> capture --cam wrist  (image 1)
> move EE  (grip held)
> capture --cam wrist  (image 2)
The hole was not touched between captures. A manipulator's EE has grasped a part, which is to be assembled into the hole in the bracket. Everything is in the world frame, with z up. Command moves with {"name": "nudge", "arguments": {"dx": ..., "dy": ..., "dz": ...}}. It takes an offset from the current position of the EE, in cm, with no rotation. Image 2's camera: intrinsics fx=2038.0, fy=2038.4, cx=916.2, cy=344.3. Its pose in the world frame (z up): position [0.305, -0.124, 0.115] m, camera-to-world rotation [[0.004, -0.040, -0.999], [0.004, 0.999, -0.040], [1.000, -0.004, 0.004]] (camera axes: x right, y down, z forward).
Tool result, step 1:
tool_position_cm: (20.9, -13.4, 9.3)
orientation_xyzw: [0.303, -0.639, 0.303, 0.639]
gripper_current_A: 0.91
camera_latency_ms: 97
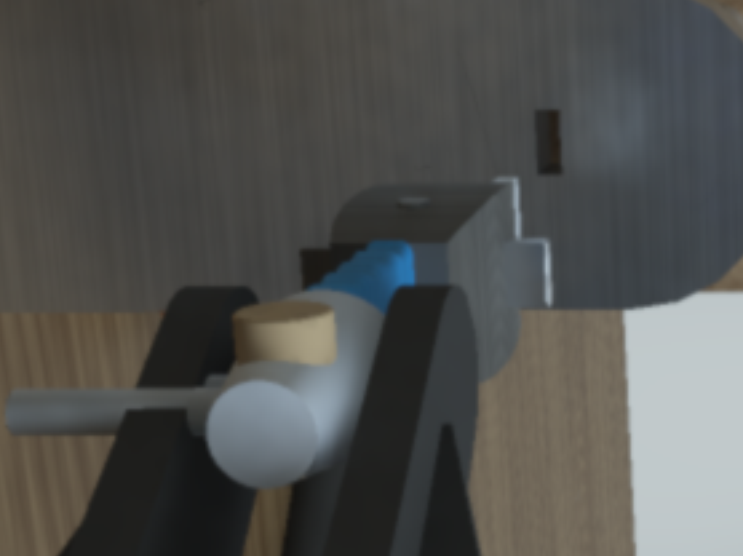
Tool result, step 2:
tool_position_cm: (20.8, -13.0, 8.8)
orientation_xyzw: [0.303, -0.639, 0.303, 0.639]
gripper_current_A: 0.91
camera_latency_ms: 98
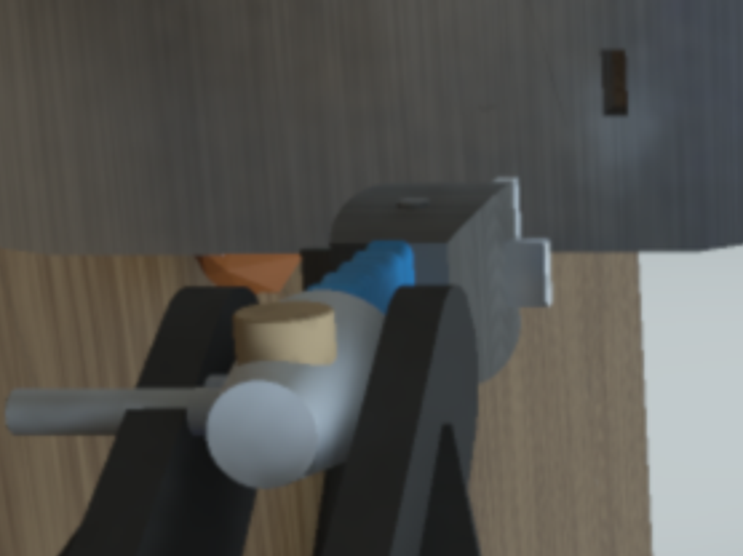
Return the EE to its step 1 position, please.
{"name": "nudge", "arguments": {"dx": 0.1, "dy": -0.4, "dz": 0.5}}
